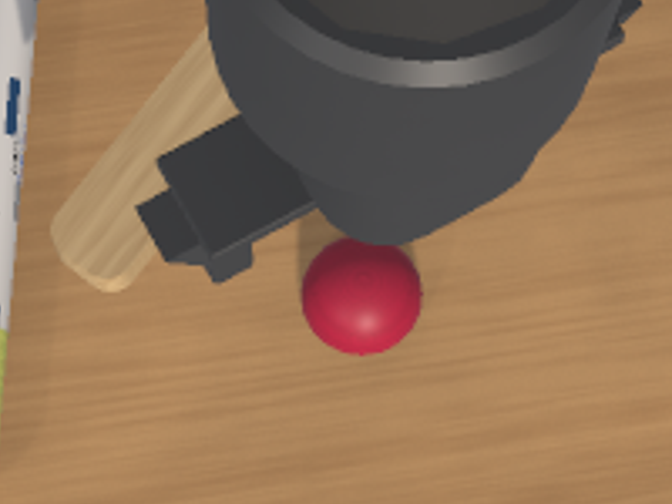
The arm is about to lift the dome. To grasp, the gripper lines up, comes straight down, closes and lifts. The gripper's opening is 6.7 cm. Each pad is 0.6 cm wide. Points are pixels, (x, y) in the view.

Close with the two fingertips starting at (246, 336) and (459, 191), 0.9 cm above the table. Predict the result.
It slips out of the fingers as they lift.
